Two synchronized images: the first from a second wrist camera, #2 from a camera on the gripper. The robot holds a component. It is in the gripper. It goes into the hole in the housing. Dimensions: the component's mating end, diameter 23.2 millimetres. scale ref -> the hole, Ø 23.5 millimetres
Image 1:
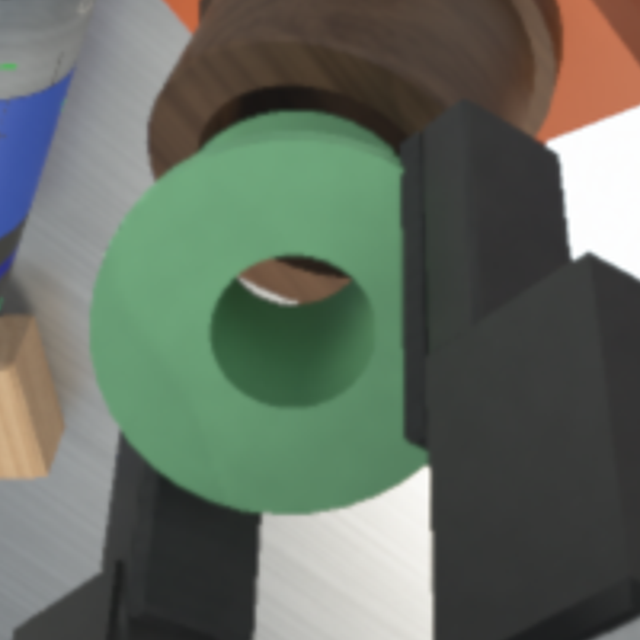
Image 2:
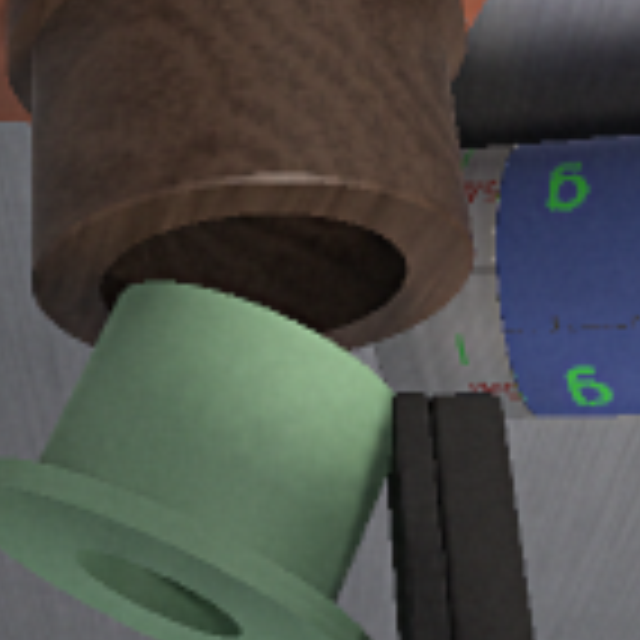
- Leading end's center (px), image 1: (296, 236)
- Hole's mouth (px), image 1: (317, 185)
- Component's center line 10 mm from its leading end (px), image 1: (294, 286)
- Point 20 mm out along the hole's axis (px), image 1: (247, 351)
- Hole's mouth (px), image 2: (253, 283)
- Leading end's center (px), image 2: (260, 365)
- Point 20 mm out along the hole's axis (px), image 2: (273, 545)
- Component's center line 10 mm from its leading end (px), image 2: (205, 488)
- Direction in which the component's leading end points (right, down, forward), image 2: [0.40, -0.79, 0.47]
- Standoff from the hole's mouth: 6.6 mm
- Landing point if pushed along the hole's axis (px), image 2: (254, 283)
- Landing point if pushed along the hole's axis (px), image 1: (317, 185)
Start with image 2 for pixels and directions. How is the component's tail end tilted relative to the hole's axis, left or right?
Left
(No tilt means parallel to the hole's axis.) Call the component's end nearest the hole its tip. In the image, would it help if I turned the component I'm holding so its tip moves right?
No
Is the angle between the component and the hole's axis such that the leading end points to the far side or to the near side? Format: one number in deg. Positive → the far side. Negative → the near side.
-1
